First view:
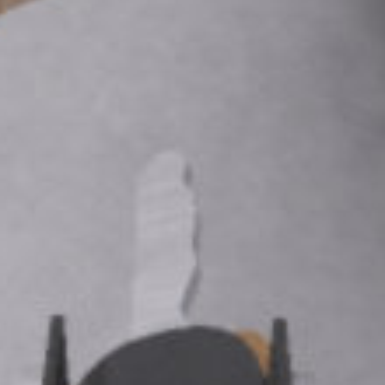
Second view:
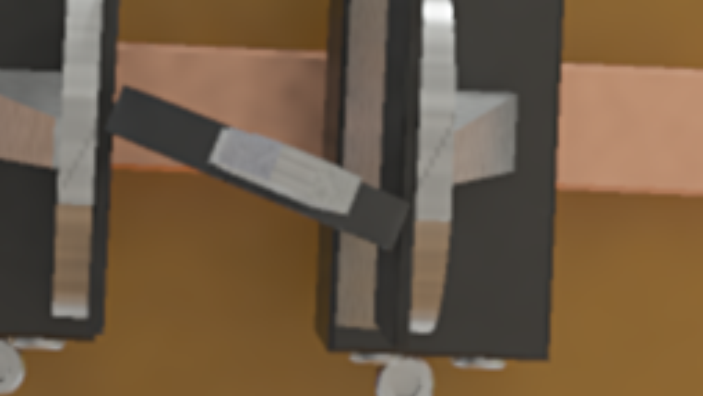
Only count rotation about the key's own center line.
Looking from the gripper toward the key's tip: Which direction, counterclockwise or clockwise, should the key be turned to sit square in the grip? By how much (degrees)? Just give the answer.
Clockwise, 20.1°
